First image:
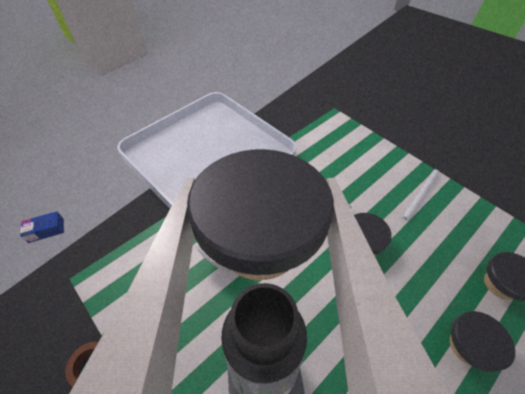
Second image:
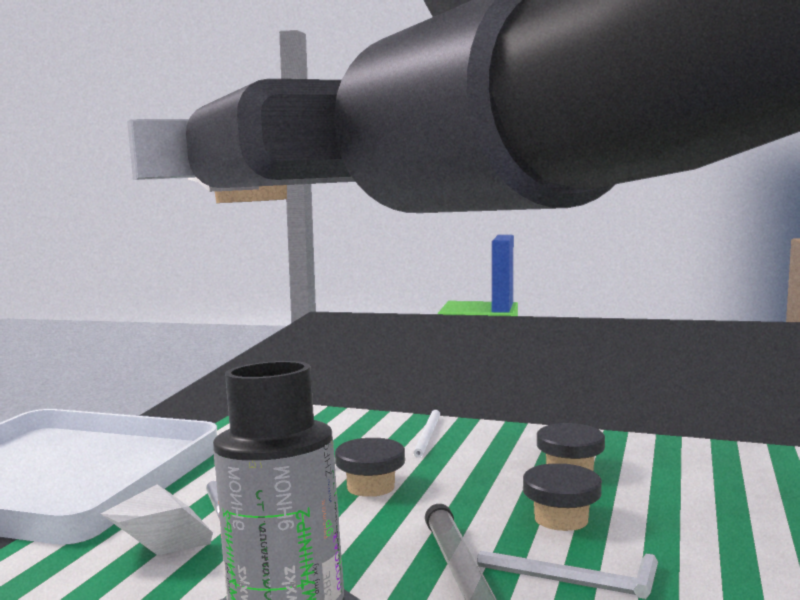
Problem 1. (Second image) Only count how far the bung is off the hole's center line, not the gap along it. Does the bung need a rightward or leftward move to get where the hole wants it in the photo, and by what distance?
Rightward, 1.1 mm
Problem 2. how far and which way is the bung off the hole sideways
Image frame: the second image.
1.1 mm left
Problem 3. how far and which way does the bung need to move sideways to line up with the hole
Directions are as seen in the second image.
1.1 mm right
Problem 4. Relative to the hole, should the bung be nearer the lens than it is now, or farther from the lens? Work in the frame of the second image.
Farther
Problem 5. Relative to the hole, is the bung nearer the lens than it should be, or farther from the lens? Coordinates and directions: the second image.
Nearer
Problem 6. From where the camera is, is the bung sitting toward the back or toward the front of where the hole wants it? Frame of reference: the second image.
front
